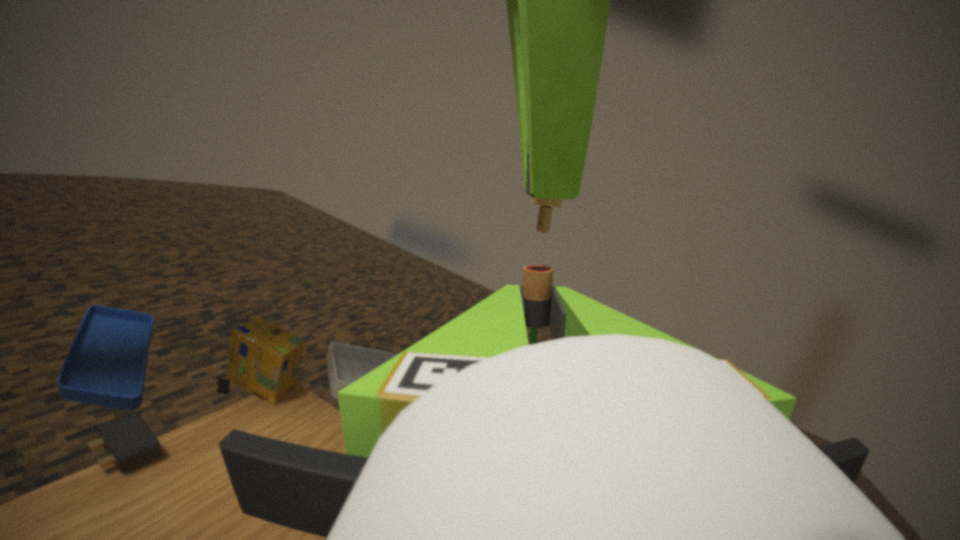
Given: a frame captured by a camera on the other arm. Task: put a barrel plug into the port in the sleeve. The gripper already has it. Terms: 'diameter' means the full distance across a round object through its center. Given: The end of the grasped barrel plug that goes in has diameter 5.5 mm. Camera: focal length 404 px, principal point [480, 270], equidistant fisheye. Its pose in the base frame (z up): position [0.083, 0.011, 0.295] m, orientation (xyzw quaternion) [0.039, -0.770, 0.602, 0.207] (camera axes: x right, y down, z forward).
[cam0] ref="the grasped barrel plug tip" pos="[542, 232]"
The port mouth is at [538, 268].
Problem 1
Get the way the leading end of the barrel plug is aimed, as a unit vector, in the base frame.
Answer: [-0.25, 0.06, -0.97]
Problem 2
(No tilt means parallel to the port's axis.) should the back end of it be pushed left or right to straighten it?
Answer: left
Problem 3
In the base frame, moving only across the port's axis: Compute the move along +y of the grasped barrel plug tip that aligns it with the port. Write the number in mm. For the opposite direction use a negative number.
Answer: -1.0
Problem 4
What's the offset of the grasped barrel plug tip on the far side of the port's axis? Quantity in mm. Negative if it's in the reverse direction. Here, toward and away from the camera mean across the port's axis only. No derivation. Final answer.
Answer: -0.7
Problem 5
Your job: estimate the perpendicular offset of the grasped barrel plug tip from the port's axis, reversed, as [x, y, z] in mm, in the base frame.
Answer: [0.5, -1.0, -0.2]
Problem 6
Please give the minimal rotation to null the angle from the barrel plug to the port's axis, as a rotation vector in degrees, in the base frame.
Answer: [-2, 6, 1]
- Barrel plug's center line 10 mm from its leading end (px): [545, 208]
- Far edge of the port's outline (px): [538, 266]
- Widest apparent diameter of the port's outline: 15 px
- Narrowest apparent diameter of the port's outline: 4 px
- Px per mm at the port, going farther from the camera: 0.6
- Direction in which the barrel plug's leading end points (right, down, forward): [-0.11, 0.97, 0.19]
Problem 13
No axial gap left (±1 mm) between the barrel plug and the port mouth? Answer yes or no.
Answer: No
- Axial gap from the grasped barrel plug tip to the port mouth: 15.5 mm
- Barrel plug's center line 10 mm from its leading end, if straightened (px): [544, 207]
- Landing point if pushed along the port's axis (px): [540, 269]
